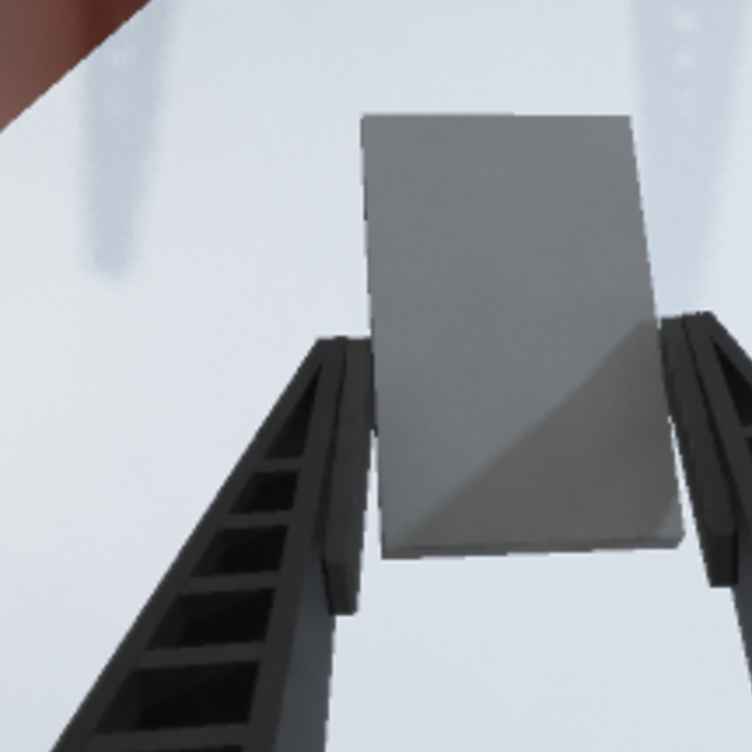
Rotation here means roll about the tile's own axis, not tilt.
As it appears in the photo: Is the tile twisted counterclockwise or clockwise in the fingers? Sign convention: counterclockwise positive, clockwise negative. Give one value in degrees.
-9
